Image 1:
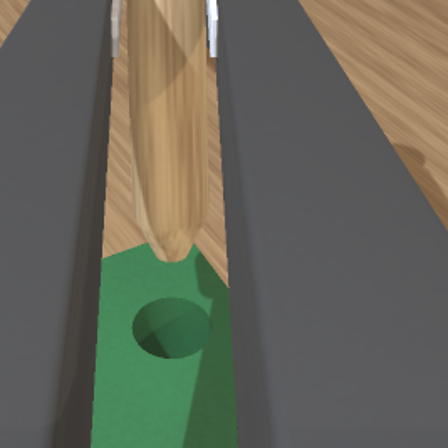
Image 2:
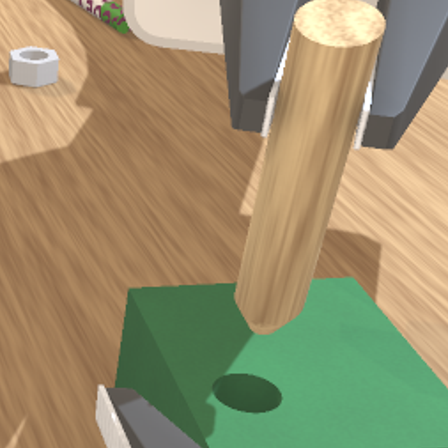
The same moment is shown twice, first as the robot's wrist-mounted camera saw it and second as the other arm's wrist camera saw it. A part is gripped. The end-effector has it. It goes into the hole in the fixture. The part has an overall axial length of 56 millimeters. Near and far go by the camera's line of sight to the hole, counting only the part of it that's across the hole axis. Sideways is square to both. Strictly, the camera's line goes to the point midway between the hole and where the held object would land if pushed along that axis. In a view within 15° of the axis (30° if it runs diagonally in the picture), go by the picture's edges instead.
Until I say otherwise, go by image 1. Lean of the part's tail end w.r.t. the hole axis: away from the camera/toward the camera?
Away
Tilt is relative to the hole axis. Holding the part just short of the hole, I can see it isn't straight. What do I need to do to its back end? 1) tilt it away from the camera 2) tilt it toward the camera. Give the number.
2
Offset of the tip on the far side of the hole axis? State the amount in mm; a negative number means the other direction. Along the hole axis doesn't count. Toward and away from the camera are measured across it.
-0.2
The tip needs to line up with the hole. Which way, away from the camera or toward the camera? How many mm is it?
Away, 0.2 mm
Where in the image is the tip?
(171, 254)
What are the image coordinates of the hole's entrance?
(172, 327)
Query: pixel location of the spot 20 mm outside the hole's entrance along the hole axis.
(171, 216)
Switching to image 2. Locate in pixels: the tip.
(262, 325)
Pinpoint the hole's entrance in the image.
(246, 392)
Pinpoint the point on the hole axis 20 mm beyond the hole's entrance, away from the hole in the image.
(270, 290)
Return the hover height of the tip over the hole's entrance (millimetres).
13.5 mm
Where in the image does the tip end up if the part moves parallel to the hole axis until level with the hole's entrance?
(247, 392)
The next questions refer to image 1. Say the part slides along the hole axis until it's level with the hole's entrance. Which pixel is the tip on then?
(171, 328)
